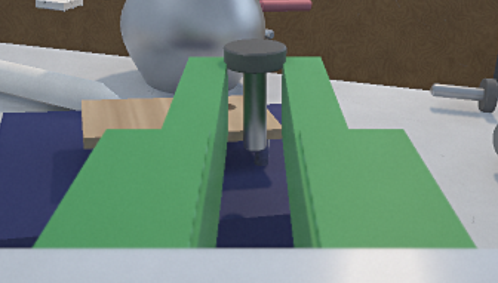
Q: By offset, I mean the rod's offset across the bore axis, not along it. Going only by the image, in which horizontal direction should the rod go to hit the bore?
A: Leftward
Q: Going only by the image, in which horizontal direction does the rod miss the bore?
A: Rightward
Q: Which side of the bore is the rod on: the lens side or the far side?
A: the lens side
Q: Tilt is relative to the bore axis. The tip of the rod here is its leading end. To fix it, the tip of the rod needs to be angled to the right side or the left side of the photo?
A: It needs to be angled to the left side.
